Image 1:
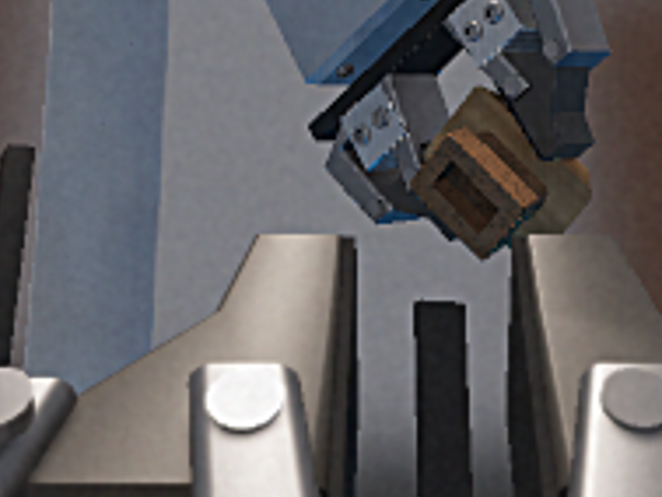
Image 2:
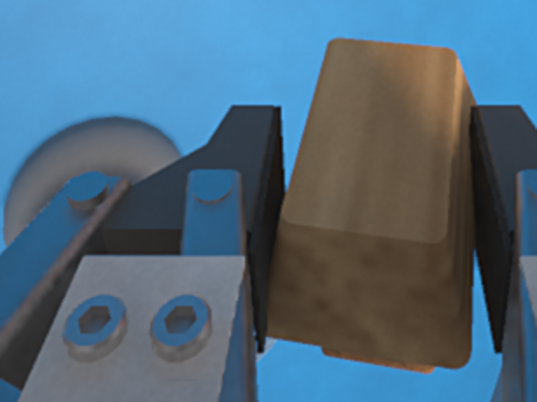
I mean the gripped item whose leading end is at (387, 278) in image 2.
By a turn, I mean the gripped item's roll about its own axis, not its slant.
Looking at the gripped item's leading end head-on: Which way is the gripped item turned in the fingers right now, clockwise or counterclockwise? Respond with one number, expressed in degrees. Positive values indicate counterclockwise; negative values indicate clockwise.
10
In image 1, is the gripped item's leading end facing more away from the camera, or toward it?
Toward
